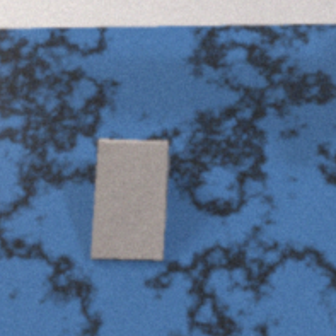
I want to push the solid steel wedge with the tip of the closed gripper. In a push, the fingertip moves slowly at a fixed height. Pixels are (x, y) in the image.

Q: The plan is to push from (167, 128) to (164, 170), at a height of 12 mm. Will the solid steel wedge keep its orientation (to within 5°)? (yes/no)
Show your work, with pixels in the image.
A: In the image, it goes mostly down.
The center of mass is at (132, 189).
The push's line passes right of the center of mass.
Pushing down, right of the center of mass, turns it clockwise.
Answer: no
